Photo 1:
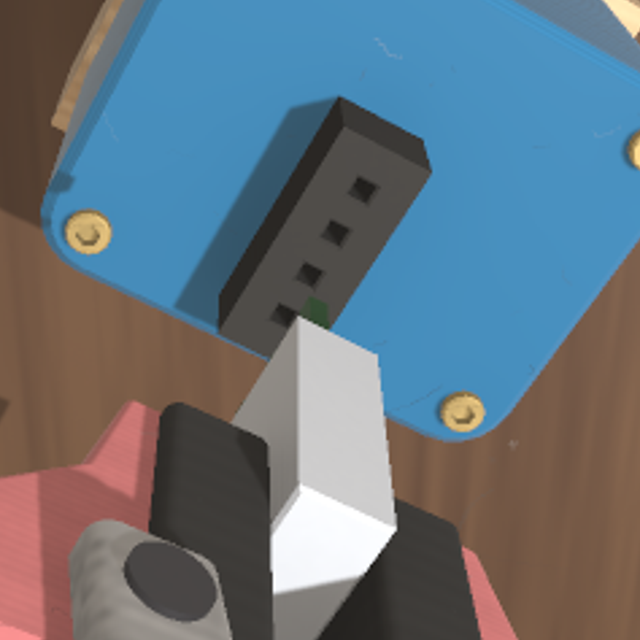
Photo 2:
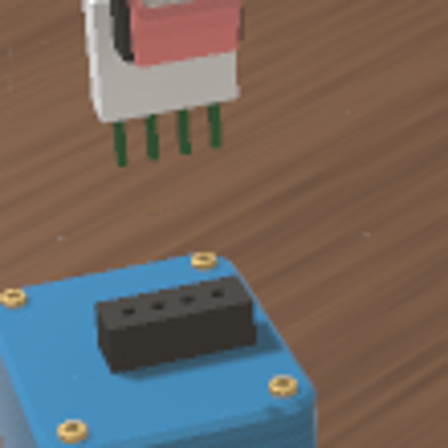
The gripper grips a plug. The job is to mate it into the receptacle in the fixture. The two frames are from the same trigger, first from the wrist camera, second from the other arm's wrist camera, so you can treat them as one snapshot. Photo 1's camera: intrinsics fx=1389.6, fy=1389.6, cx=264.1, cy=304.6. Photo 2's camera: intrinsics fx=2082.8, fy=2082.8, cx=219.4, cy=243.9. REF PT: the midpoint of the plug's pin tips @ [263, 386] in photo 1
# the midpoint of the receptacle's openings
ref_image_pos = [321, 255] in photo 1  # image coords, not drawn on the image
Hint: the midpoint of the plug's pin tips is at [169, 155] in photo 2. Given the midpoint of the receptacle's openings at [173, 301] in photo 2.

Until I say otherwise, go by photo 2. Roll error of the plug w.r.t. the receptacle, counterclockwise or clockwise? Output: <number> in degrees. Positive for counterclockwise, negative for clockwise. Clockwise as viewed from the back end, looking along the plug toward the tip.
0
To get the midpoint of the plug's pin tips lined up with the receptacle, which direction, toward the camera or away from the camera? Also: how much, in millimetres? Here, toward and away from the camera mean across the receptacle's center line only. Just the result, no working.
7 mm away
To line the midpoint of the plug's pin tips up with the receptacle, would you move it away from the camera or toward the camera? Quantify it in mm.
7 mm away
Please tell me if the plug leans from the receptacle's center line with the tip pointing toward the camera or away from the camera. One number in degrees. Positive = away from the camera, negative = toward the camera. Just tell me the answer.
+2
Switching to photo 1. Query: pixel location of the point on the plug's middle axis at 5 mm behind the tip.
[262, 421]
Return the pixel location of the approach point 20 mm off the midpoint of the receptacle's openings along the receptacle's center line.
[331, 361]
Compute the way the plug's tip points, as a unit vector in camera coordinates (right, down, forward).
[0.02, -0.45, 0.89]
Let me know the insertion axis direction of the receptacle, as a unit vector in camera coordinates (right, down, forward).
[-0.01, -0.47, 0.88]
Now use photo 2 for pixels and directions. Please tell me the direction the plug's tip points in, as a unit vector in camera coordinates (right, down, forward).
[0.05, 0.86, 0.50]
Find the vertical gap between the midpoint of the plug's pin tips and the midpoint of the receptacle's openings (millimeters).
30
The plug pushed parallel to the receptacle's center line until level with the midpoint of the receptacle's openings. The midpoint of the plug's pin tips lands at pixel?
[182, 321]
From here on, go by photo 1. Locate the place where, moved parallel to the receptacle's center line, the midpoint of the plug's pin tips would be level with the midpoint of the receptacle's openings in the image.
[262, 221]
